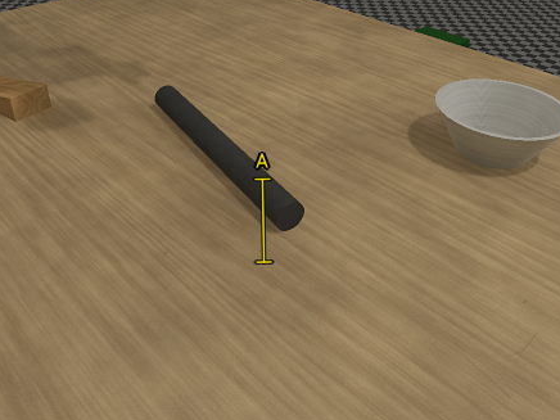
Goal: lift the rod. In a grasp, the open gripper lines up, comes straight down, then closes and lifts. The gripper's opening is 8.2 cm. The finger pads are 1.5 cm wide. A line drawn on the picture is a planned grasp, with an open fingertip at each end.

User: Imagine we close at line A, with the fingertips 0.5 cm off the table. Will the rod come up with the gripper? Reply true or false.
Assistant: false
